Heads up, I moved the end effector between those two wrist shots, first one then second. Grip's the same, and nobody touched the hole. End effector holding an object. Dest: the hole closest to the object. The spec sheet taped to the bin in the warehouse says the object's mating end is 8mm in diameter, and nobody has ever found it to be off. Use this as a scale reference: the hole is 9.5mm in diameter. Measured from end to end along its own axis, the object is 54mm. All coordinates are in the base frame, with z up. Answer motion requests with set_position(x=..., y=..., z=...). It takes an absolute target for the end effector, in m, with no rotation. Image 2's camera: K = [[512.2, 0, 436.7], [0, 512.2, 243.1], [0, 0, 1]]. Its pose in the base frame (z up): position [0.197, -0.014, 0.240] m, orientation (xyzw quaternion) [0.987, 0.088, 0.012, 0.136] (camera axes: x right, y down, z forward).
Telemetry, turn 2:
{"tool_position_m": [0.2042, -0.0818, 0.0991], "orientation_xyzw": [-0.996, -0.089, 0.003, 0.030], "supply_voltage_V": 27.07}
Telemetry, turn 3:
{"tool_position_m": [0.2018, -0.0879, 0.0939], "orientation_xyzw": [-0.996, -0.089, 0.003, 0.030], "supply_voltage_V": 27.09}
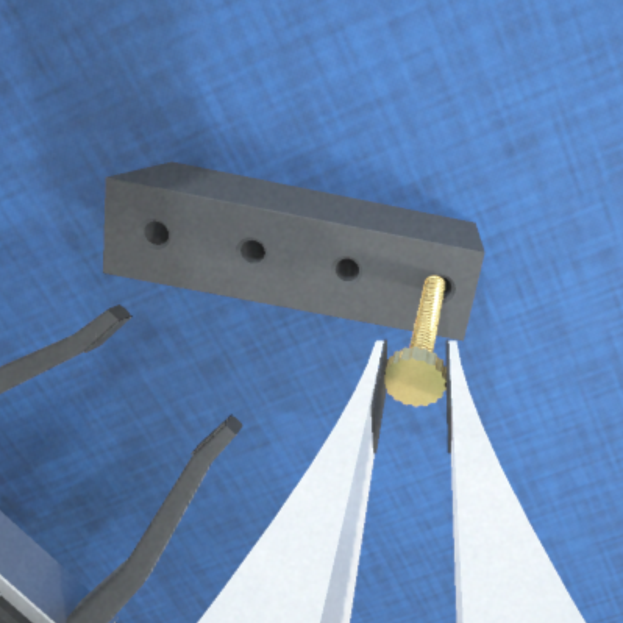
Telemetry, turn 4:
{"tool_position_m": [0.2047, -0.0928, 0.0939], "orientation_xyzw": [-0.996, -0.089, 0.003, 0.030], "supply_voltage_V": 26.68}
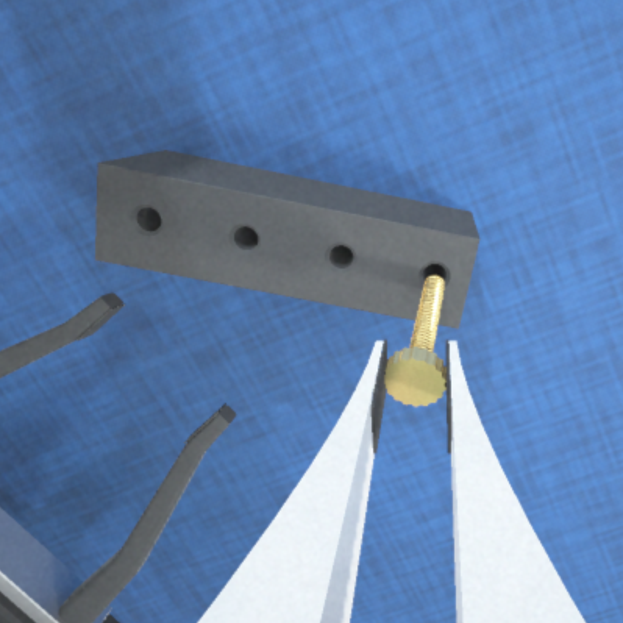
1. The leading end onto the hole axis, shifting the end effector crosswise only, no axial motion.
set_position(x=0.2041, y=-0.0902, z=0.0939)
